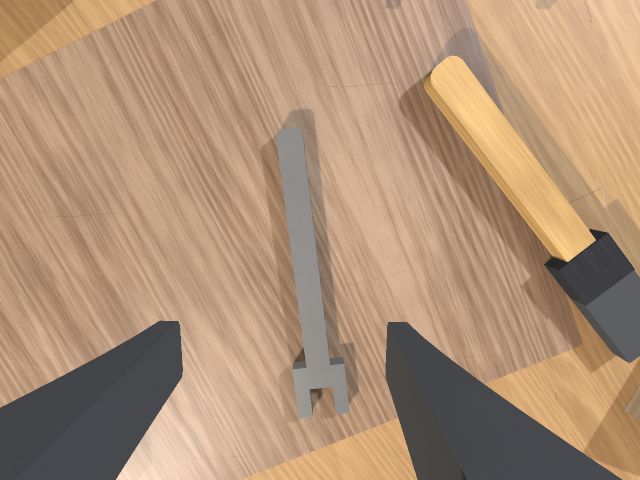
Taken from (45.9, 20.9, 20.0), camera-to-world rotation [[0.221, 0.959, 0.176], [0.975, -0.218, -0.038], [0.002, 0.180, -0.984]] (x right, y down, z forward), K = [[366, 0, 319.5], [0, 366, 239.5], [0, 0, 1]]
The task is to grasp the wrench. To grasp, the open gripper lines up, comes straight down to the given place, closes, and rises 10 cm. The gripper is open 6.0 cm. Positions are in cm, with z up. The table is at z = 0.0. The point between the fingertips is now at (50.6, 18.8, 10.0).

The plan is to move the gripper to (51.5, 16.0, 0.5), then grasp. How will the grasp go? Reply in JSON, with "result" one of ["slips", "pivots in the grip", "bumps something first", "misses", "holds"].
{"result": "bumps something first"}
